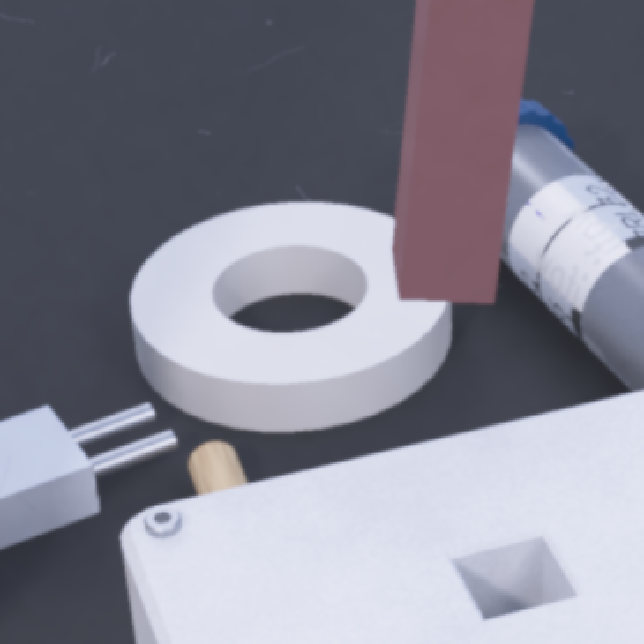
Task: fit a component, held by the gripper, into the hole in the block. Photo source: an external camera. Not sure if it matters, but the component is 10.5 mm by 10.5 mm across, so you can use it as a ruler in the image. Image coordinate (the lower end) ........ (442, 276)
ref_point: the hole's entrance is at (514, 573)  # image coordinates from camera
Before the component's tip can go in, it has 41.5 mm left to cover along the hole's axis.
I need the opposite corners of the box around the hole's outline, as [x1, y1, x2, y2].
[451, 532, 578, 616]

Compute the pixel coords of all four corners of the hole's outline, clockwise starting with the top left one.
(451, 555), (542, 532), (578, 592), (484, 616)

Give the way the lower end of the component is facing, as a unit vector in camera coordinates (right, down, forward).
[-0.08, 0.81, 0.58]

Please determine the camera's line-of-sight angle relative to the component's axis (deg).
58°

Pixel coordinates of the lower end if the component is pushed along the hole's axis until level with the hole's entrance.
(451, 560)

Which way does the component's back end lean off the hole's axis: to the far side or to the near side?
far side

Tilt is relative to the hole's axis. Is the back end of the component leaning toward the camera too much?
No

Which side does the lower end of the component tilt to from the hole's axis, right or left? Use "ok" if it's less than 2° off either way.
left

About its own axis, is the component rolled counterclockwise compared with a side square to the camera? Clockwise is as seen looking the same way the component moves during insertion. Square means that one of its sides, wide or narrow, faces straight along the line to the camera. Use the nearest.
yes

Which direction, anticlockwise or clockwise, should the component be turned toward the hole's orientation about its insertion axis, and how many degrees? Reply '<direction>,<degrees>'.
anticlockwise,14

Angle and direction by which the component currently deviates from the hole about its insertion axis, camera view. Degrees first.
14° clockwise

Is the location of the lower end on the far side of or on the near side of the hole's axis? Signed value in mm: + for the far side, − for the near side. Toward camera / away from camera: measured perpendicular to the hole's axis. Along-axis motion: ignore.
+3

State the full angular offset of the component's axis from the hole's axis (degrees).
8°
